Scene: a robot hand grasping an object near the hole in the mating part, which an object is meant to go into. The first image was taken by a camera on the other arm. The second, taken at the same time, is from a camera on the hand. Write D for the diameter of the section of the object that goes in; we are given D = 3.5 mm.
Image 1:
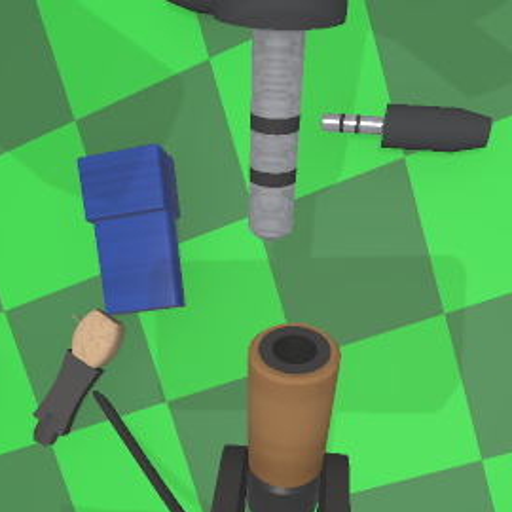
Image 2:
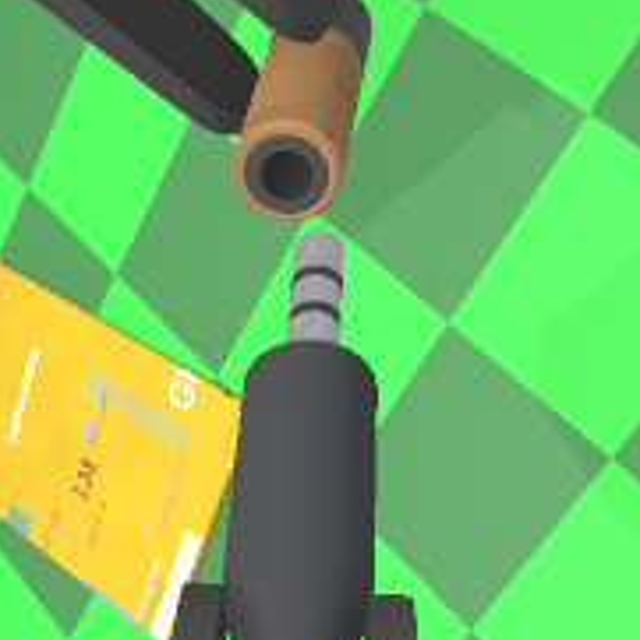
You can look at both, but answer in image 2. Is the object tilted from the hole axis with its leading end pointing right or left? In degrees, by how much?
5.7° left
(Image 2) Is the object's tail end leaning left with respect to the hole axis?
No
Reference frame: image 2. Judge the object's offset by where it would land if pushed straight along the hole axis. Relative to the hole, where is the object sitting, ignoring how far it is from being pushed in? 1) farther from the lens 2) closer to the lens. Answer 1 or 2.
2
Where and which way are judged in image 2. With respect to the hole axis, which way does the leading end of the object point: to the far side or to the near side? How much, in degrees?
2.8° to the near side
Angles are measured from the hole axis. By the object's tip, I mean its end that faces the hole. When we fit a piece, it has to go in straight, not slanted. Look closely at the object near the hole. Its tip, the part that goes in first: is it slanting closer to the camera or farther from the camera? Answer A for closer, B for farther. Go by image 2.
A
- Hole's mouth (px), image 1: (294, 349)
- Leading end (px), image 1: (269, 233)
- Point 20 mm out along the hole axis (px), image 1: (315, 104)
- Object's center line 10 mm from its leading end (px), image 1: (276, 90)
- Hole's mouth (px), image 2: (286, 175)
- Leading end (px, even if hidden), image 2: (319, 245)
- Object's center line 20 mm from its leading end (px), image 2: (305, 461)
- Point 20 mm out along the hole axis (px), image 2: (241, 344)
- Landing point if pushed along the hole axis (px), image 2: (335, 170)
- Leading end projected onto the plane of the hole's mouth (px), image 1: (266, 329)
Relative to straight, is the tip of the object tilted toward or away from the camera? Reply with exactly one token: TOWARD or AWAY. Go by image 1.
TOWARD
